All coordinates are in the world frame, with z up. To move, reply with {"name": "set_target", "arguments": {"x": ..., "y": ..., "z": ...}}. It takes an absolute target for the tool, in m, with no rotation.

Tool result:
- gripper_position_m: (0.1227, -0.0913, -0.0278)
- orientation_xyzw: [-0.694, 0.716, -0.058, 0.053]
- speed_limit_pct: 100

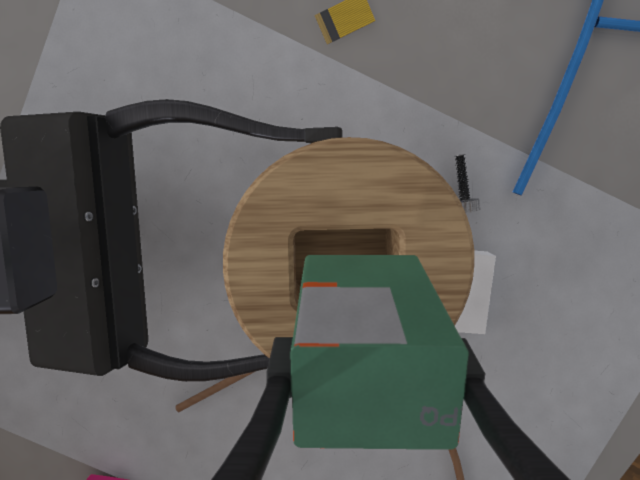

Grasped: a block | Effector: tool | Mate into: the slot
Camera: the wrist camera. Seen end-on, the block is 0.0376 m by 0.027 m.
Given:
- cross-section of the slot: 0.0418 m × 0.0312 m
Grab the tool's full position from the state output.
(0.1227, -0.0913, -0.0278)
